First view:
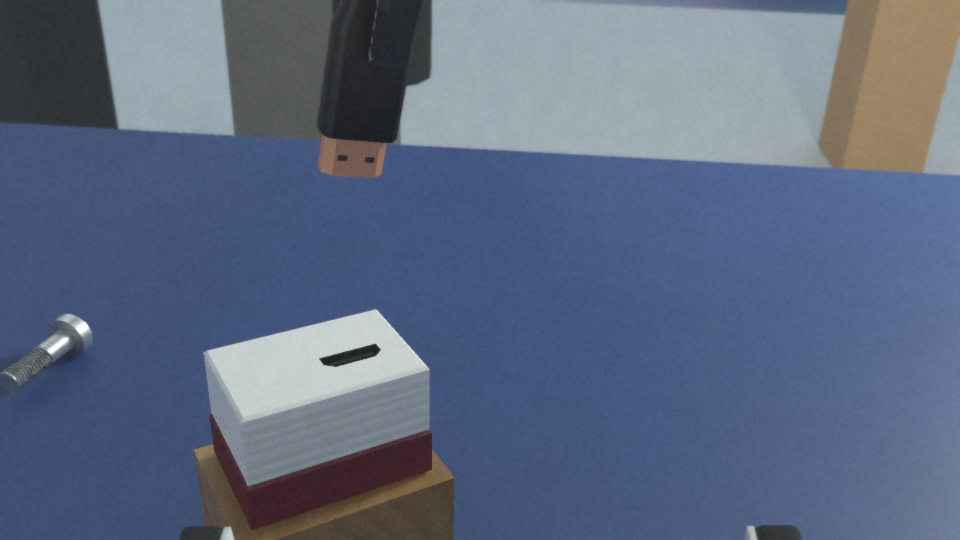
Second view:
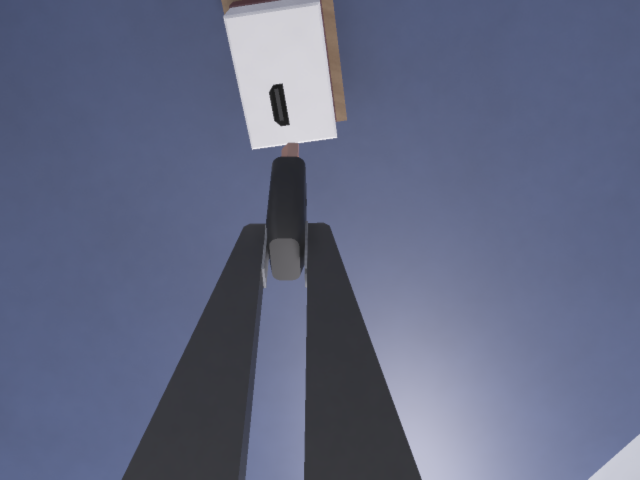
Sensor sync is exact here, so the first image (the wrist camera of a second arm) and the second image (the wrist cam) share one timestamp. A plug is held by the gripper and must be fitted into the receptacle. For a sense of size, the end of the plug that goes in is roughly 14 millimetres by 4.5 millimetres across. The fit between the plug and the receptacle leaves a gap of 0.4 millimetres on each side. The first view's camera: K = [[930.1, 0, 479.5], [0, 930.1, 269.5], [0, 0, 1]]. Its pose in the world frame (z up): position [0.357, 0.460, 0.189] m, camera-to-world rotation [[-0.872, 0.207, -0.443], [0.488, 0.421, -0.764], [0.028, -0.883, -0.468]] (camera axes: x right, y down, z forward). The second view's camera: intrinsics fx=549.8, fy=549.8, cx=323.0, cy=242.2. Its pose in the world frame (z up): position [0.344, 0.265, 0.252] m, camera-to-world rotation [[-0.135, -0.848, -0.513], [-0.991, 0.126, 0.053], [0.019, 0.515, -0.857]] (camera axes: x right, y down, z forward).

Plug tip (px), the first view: (350, 173)
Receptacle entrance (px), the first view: (351, 356)
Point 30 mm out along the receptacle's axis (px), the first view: (346, 243)
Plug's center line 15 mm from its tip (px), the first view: (360, 108)
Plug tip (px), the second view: (290, 163)
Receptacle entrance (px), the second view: (278, 105)
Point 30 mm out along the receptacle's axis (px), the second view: (273, 136)
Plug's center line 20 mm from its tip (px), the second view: (288, 208)
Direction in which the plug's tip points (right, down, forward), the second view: [-0.01, -0.67, 0.75]
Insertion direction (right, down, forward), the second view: [-0.02, -0.52, 0.86]
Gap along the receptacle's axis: 44.4 mm
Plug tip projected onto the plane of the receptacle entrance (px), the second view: (295, 113)
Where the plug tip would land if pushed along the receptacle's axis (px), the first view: (357, 342)
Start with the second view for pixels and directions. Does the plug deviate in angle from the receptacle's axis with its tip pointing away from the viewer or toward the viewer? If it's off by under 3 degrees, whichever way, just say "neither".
Toward
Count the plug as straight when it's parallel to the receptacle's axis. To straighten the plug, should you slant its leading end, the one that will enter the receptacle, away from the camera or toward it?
away
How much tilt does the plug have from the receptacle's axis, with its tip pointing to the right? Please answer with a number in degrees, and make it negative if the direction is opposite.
-1.2
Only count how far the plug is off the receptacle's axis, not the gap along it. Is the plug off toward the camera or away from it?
away
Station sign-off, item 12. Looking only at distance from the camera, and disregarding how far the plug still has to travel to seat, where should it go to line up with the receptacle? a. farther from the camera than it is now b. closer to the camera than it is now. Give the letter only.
b
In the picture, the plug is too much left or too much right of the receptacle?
Too much right
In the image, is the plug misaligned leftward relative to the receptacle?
No
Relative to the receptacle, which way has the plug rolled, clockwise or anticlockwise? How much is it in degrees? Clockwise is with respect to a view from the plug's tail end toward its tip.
Clockwise, 7.3 degrees
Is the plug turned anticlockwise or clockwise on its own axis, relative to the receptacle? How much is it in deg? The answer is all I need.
Clockwise, 7.3 degrees
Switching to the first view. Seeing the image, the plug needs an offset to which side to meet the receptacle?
The left
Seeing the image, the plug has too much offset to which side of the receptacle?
The right
